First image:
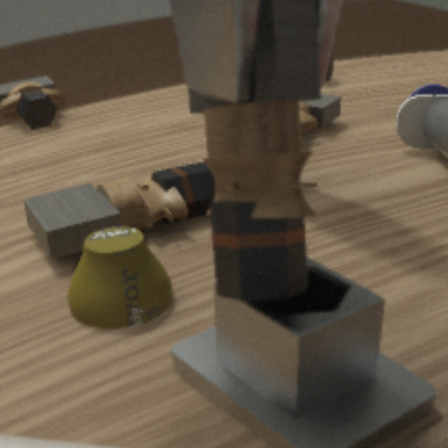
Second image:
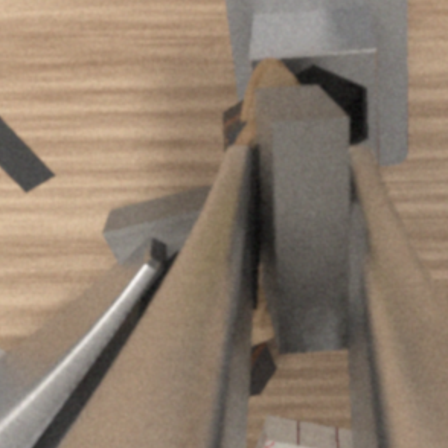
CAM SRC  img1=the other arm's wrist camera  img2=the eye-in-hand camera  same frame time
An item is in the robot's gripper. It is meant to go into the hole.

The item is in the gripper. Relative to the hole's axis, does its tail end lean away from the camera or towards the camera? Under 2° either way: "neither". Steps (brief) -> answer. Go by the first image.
If it were straight, the item would be seen about 60° from end-on
It's seen about 80° from end-on
Its tail end leans 80 - 60 = 20° away from the camera, so its tip points towards the camera
=> Away

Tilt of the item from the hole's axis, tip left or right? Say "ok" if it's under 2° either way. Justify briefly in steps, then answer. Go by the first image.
Tip at (262, 293)
30 mm back along its center line: (253, 142)
If it were straight, that would be at (263, 150)
The difference has a component of 11.7 px left
At about 5.45 px/mm, that's 11.7 / 5.45 = 2.1 mm
Its tail end leans asin(2.1 / 30) = 4° that way, so its tip points right
=> Right

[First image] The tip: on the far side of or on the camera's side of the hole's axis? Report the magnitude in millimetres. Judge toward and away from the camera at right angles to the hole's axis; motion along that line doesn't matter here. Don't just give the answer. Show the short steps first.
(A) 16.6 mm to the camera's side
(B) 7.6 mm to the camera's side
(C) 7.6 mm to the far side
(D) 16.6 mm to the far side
The first image: tip at (262, 293), hole at (298, 289)
The second image: tip at (263, 132), hole at (317, 116)
Let g be the gap along the axis, d the offset away from the first image's camera, and s the offset to the right in the first image
s ≈ -7.3 mm
In the first image it looks -1.0 mm out along the axis: 0.87 g + 0.49 d + 0.01 s = -1.0
In the second image it looks 2.7 mm out along the axis: 0.5 g - 0.67 d + 0.55 s = 2.7
Solving: g = 3.2 mm, d = -7.6 mm
=> B

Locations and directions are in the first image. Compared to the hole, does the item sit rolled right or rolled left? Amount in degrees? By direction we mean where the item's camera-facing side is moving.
4° left

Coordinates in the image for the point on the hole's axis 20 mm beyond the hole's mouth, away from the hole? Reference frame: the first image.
(301, 201)

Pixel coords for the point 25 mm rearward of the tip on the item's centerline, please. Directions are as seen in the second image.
(279, 166)

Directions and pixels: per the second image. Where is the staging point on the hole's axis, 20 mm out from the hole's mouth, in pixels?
(318, 174)

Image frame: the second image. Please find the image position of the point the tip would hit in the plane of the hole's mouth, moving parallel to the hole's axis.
(264, 124)

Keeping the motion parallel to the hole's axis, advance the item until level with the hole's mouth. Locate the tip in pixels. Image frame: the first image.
(262, 307)

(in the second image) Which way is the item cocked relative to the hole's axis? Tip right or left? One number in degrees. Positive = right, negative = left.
-8

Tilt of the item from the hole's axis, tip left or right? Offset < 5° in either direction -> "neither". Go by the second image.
Left
